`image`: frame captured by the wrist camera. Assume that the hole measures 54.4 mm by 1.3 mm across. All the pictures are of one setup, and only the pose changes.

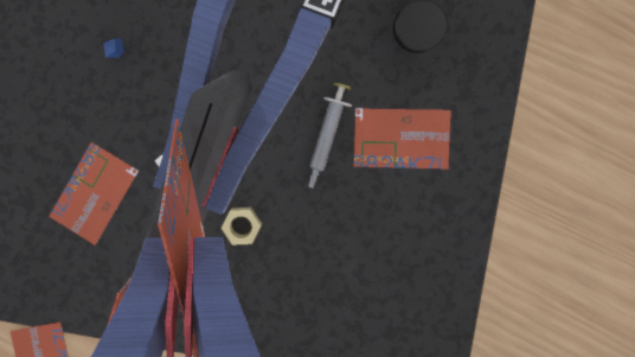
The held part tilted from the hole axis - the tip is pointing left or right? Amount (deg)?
15° left
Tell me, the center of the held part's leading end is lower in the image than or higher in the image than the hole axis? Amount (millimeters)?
5.5 mm lower
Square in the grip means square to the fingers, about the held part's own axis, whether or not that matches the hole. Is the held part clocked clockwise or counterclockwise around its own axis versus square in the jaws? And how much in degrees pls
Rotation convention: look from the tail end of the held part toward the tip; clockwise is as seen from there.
11° counterclockwise
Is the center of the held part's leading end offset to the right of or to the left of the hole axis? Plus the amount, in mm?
1.9 mm right
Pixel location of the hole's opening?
[190, 163]
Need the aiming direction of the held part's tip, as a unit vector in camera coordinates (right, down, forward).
[-0.05, -0.38, 0.92]

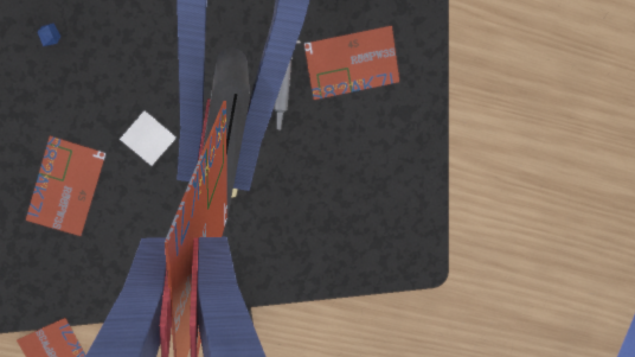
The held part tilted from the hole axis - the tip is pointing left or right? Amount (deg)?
9° right
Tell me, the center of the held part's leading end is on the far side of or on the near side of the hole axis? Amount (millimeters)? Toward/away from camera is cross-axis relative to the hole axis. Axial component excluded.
2.7 mm to the near side
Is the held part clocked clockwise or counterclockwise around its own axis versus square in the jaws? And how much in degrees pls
1° counterclockwise
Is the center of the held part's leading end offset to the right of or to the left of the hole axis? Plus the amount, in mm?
0.2 mm right
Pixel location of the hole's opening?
[225, 154]
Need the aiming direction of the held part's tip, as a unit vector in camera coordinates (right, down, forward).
[0.15, -0.51, 0.85]
